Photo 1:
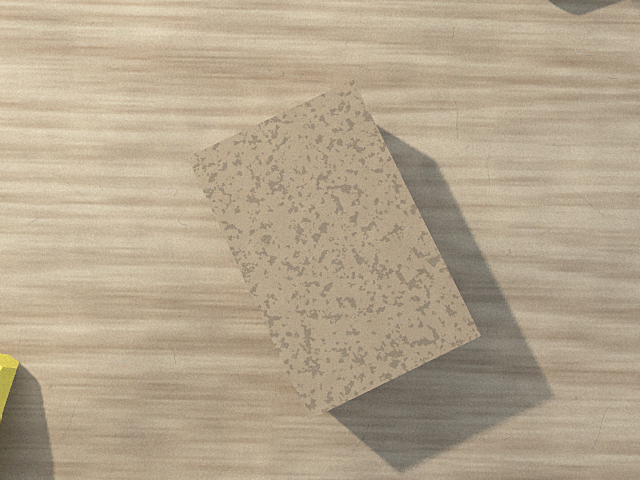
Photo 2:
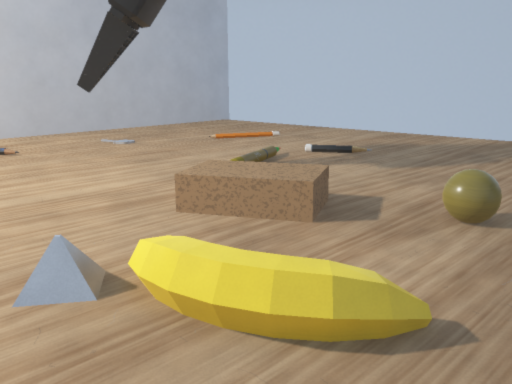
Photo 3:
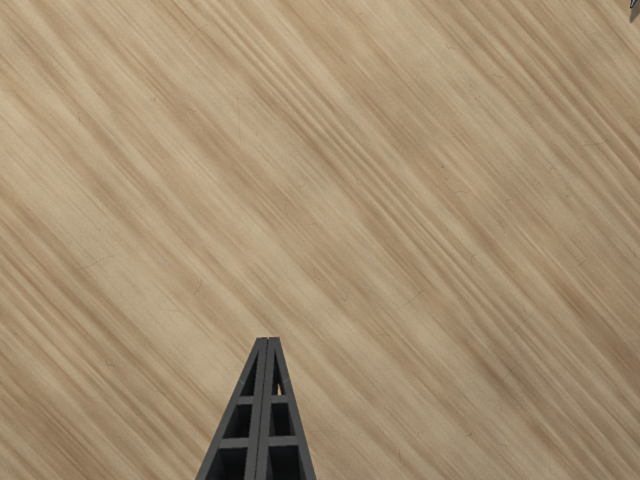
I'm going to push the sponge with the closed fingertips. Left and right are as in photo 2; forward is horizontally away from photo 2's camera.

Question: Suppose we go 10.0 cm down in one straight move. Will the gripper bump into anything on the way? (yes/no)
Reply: yes
